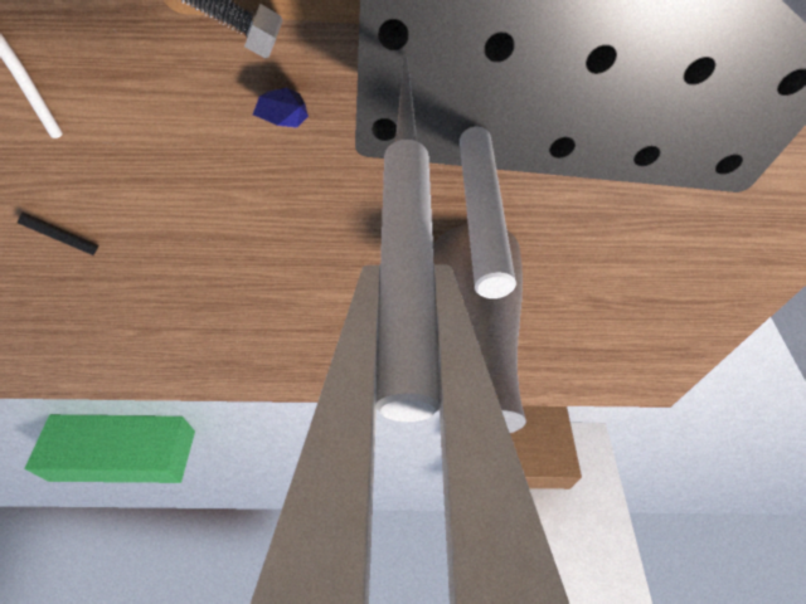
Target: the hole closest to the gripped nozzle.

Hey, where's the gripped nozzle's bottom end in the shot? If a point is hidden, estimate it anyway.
[405, 58]

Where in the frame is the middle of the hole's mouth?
[393, 35]

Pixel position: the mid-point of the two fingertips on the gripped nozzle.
[407, 274]

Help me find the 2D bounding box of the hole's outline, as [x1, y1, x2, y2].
[378, 18, 408, 50]

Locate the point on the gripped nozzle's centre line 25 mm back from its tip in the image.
[406, 99]

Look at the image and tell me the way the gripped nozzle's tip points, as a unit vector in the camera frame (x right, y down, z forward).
[0.00, -0.82, 0.57]

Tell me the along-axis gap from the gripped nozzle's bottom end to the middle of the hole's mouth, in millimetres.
2.4

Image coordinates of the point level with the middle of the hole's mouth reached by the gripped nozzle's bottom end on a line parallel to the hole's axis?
[405, 55]

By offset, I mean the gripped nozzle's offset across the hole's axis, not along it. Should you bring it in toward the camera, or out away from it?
In toward the camera

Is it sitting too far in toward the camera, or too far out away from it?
Too far out away from it

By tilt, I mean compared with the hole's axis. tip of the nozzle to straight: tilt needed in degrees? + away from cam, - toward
+2°
